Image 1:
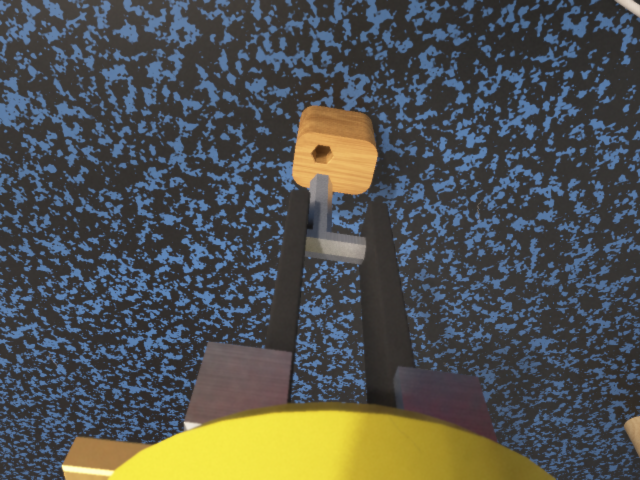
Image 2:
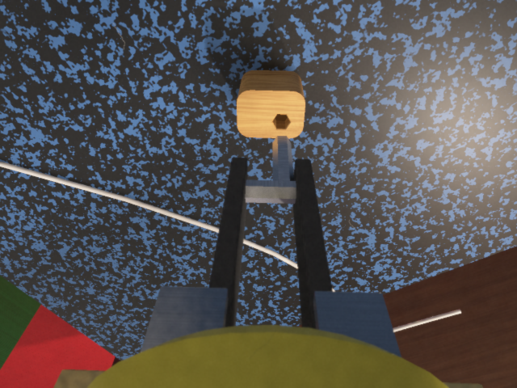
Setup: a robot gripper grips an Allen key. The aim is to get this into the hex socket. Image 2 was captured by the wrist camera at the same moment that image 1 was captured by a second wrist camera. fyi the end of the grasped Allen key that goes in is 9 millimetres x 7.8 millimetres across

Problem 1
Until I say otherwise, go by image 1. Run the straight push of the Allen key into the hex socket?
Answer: Yes. It's lined up and straight, so push it straight in.
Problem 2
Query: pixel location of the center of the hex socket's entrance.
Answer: (322,155)
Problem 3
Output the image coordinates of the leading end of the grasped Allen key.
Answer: (321,182)
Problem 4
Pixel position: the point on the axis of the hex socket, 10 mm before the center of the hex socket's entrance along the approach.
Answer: (322,164)
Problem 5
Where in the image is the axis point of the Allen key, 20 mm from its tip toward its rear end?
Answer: (319,207)
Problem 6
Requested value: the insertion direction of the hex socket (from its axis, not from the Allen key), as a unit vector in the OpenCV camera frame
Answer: [0.03, -0.57, 0.82]
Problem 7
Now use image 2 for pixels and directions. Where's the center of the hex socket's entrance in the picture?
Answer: (281,121)
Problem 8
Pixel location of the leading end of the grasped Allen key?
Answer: (281,142)
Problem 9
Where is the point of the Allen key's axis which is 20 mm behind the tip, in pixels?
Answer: (282,162)
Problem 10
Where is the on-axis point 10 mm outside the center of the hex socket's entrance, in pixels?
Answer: (281,129)
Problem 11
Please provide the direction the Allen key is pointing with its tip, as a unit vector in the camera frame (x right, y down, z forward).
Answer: [0.03, -0.57, 0.82]
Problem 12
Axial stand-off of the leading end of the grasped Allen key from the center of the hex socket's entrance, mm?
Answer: 25.4 mm
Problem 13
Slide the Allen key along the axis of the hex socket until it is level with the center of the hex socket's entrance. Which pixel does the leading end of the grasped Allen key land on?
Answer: (280,121)
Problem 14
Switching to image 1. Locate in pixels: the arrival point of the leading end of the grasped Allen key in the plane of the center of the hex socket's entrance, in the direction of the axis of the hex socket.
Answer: (322,155)
